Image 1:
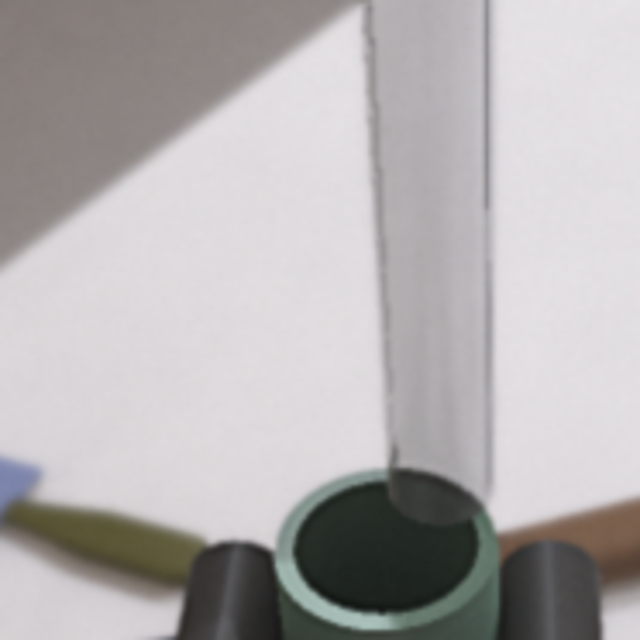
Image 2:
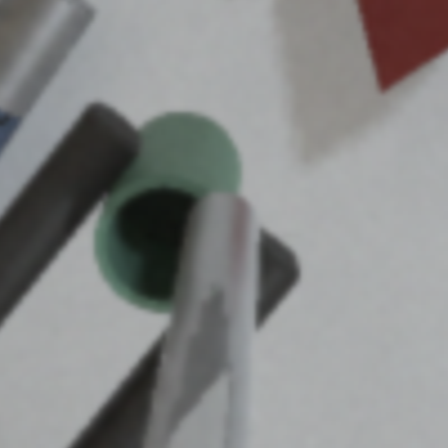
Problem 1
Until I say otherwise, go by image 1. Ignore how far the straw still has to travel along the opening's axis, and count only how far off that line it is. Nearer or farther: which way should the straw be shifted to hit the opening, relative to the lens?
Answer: Nearer
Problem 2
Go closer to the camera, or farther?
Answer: Closer.
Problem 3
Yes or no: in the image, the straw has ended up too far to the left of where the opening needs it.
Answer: No
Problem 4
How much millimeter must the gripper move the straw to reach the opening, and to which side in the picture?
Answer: 5 mm to the left
